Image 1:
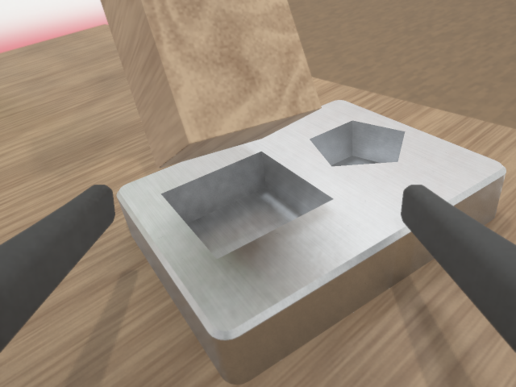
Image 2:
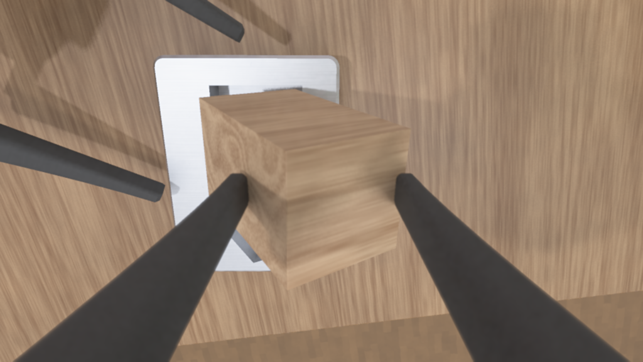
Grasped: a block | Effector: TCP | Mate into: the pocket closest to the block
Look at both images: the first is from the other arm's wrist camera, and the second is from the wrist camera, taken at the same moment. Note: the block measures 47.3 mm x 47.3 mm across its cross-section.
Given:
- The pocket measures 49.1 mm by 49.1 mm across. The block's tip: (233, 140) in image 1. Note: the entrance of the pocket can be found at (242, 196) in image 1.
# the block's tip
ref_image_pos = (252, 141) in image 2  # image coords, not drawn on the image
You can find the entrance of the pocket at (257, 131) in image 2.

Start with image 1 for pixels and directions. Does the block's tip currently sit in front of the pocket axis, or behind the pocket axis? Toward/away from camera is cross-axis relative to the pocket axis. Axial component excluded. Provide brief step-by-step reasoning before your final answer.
Image 1: leading end at (233, 140), pocket at (242, 196)
Image 2: leading end at (252, 141), pocket at (257, 131)
Let g be the gap along the axis, d the offset away from image 1's camera, and s the offset to the right in image 1
s ≈ 0.0 mm
In image 1 it looks 20.1 mm out along the axis: 0.82 g + 0.57 d = 20.1
In image 2 it looks 1.1 mm across the axis (right is positive): 0.96 d + 0.27 s = 1.1
Solving: g = 23.7 mm, d = 1.1 mm
=> Behind
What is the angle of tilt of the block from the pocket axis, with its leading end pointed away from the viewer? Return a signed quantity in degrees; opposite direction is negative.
-33
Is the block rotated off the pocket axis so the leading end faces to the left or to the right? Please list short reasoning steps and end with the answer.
Leading end at (233, 140)
30 mm back along its center line: (206, 60)
If it were straight, that would be at (218, 57)
The difference has a component of 13.2 px to the left
At about 2.98 px/mm, that's 13.2 / 2.98 = 4.4 mm
Its back end leans asin(4.4 / 30) = 8° that way, so its leading end points to the right
=> Right
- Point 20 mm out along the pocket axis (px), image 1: (235, 151)
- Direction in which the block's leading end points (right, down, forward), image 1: [0.31, 0.95, 0.04]
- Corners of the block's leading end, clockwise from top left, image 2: (198, 97), (294, 88), (294, 177), (208, 196)
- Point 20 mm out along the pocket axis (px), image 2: (251, 139)
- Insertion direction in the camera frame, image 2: [0.00, -0.32, 0.95]
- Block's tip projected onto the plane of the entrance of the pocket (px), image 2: (259, 132)
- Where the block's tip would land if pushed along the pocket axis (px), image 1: (242, 194)
